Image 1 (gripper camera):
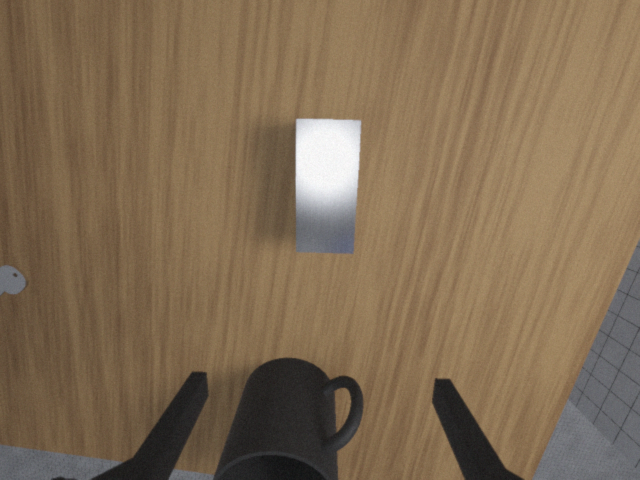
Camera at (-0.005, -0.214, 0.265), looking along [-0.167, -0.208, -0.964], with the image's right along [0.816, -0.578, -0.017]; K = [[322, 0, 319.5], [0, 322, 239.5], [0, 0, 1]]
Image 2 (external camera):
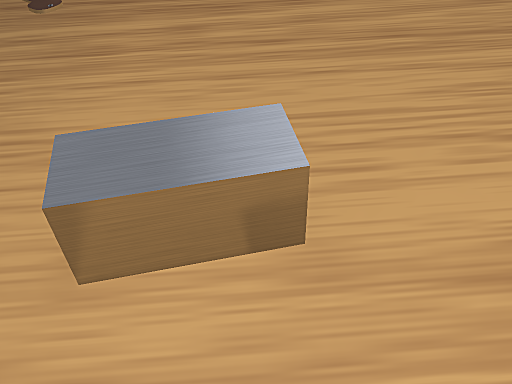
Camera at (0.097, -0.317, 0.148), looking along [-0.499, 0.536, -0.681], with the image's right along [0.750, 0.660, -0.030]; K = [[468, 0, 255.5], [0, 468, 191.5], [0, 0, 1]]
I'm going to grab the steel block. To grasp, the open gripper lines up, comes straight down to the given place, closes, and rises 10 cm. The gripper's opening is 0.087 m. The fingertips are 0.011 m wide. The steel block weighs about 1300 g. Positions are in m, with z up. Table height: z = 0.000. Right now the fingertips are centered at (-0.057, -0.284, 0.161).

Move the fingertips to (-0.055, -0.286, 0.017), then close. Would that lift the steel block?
No.
